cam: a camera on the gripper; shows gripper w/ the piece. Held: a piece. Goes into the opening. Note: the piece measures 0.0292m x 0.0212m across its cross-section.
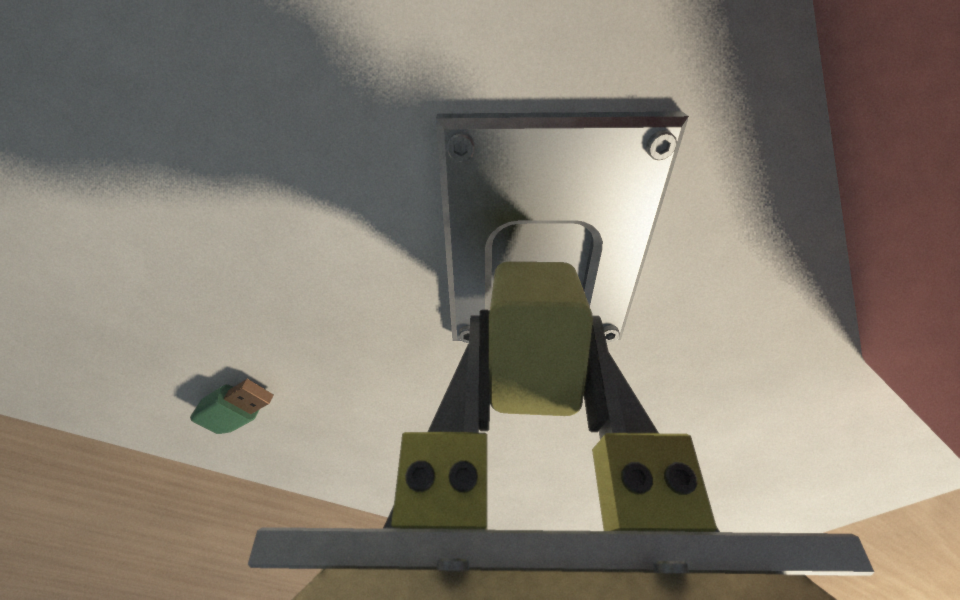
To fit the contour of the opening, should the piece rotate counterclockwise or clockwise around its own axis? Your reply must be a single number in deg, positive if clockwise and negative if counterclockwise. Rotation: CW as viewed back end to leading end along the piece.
1
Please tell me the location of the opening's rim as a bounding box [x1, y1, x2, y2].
[491, 227, 599, 327]
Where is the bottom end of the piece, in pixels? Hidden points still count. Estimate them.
[533, 311]
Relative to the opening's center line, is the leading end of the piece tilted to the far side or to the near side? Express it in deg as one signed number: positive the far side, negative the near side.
15
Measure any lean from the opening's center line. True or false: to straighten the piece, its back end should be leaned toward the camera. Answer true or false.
false
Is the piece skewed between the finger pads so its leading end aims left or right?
Right
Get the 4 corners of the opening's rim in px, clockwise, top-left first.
[492, 227], [599, 227], [579, 327], [491, 327]
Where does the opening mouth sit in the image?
[540, 282]
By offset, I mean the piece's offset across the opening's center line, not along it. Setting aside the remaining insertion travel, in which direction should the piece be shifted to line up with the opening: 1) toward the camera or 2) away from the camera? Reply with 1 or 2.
1
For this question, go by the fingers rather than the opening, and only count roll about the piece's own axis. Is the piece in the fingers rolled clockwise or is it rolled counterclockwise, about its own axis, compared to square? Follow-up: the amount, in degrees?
0 degrees
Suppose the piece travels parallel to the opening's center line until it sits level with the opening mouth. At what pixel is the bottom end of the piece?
[529, 287]
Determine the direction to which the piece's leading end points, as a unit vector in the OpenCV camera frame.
[0.08, -0.42, 0.90]
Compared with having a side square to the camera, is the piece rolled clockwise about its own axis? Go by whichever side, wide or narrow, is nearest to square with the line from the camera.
Yes
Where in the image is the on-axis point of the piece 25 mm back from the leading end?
[537, 363]
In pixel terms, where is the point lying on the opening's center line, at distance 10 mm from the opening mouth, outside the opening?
[544, 304]
